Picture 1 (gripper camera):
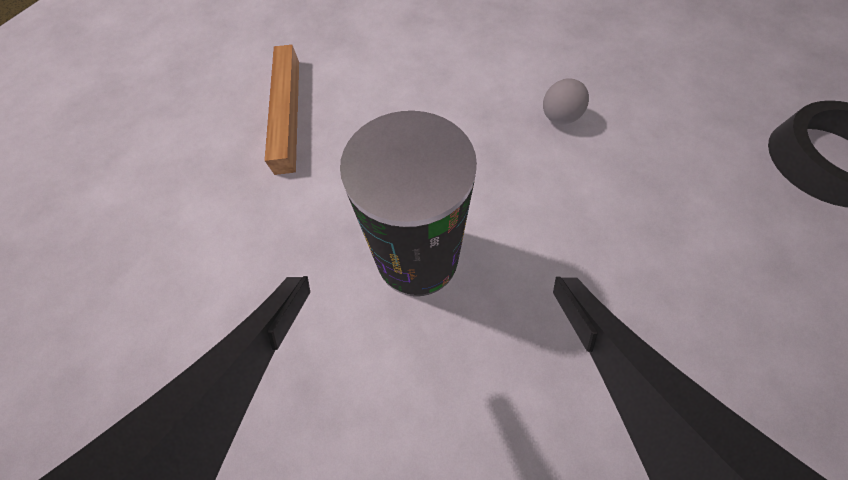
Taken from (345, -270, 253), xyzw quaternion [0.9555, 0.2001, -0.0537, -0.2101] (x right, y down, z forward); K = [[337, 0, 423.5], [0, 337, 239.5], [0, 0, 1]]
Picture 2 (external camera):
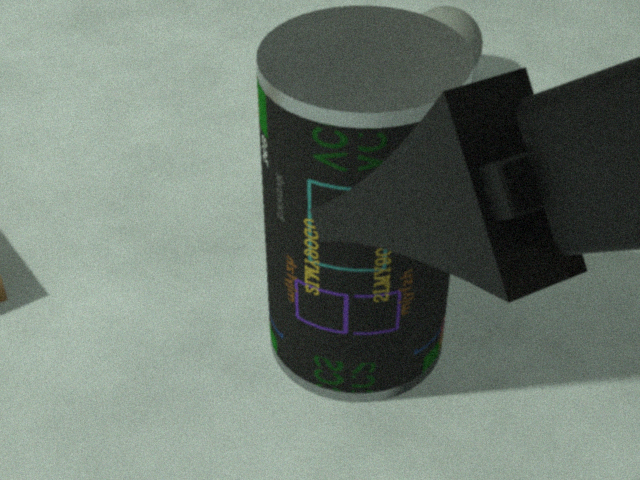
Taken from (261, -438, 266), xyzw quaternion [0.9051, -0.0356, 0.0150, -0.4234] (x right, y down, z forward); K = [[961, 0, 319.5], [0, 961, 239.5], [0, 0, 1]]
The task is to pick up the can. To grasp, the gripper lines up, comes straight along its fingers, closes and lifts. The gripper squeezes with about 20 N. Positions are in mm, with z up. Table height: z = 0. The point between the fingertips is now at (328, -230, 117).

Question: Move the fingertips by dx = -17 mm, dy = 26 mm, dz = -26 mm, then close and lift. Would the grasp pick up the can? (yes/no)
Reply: no

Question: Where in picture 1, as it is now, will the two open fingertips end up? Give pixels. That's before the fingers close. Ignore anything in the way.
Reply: (323, 243) and (517, 243)

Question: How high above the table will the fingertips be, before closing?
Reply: 90 mm

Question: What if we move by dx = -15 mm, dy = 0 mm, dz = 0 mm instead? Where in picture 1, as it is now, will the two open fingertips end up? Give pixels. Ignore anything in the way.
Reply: (280, 270) and (520, 271)

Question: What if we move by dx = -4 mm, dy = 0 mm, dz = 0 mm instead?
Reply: (301, 280) and (544, 280)

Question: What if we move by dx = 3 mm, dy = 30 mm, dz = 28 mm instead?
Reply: (334, 196) and (607, 195)

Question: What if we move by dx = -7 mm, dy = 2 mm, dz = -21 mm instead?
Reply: (314, 287) and (527, 288)
